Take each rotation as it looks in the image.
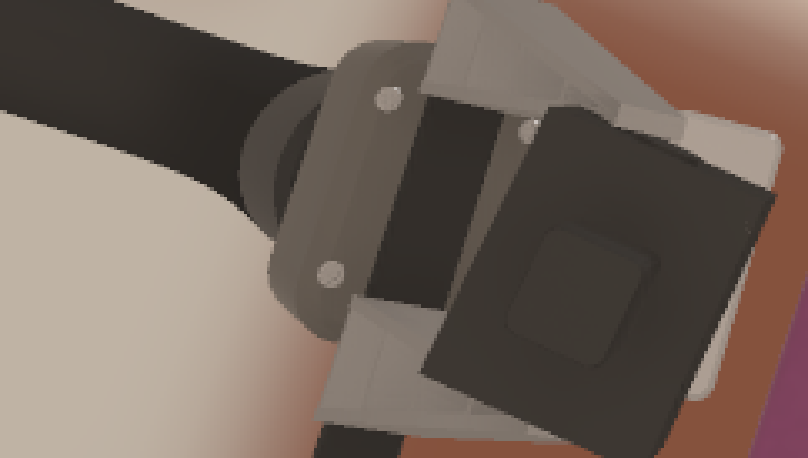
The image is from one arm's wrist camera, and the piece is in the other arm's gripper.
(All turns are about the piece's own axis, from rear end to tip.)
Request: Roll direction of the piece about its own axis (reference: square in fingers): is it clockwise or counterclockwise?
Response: clockwise
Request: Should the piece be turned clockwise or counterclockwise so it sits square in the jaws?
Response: counterclockwise
